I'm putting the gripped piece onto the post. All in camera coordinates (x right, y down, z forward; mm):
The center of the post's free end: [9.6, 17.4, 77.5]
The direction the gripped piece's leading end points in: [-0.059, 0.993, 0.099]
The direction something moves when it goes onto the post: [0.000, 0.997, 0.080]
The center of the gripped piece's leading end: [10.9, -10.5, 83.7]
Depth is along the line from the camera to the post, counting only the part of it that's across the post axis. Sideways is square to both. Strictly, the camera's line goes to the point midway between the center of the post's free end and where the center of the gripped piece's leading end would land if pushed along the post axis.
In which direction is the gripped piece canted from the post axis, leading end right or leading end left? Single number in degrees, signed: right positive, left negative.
-3
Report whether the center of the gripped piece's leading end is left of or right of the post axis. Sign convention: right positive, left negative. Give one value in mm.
0.2
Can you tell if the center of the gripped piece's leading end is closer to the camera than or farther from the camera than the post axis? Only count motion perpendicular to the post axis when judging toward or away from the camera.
farther
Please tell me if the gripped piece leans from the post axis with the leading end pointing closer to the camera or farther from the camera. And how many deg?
farther, 1 deg
